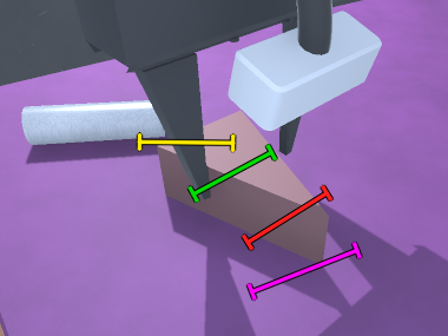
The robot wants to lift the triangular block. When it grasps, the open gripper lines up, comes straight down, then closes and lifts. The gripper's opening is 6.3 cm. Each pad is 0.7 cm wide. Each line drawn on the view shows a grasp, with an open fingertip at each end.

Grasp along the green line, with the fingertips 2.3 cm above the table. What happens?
It's held firmly, and lifts cleanly.
